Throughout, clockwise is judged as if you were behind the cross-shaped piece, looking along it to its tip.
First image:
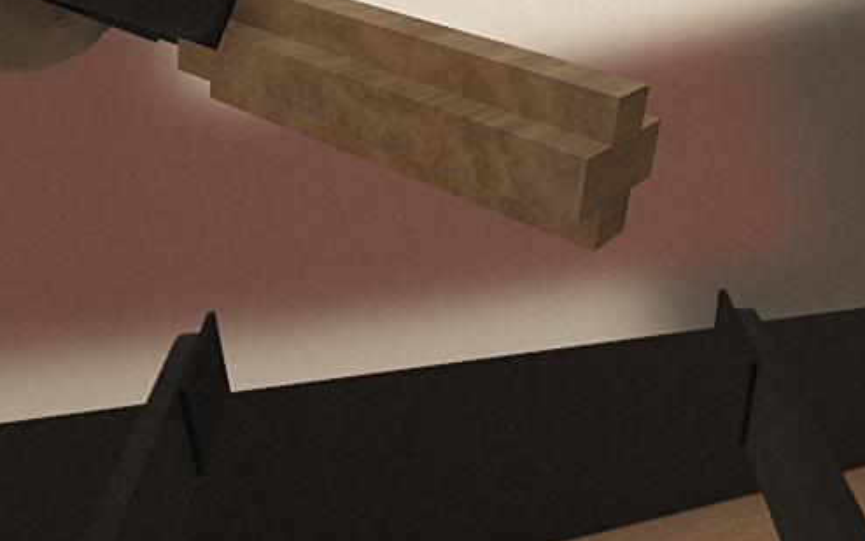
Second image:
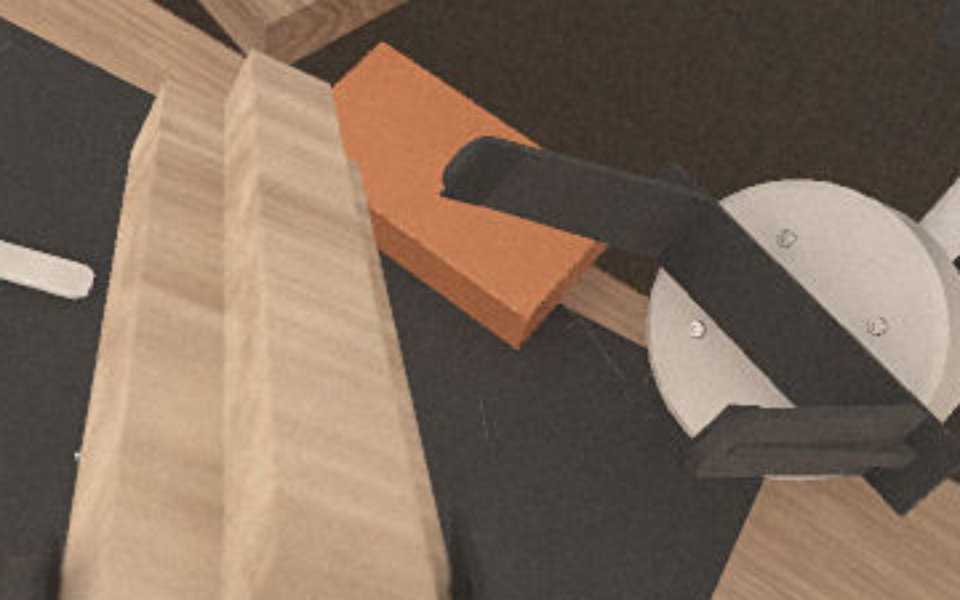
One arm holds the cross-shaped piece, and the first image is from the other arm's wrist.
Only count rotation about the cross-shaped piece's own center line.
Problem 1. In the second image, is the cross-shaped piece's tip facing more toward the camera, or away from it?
away
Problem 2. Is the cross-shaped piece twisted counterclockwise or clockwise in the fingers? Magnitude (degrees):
27° clockwise
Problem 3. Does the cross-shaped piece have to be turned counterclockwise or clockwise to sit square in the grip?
counterclockwise
